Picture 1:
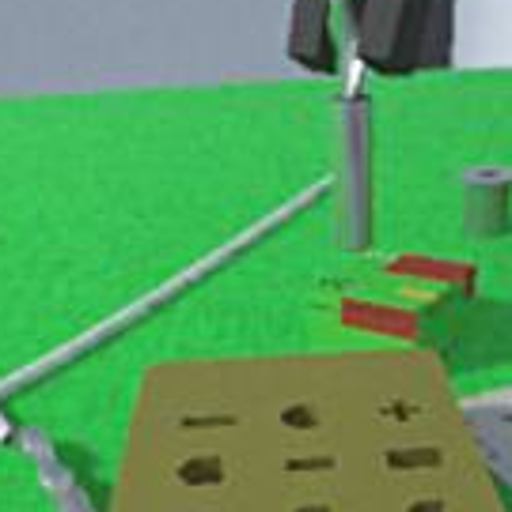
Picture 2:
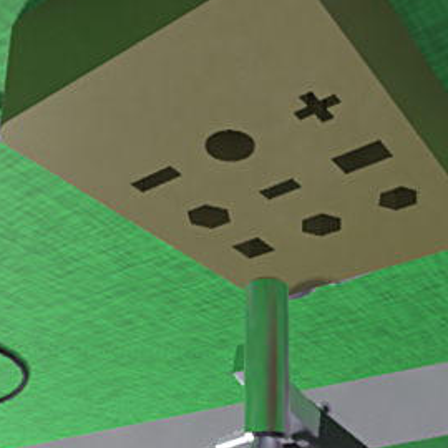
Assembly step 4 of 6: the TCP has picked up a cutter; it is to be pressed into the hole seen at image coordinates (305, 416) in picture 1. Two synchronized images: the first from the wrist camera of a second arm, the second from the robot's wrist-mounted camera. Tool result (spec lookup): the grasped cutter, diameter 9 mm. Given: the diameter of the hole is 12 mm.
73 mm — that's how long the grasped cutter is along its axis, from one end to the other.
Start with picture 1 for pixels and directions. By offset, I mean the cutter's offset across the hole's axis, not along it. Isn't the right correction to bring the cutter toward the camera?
Yes
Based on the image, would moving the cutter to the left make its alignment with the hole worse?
No
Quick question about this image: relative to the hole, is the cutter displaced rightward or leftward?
It's displaced rightward.
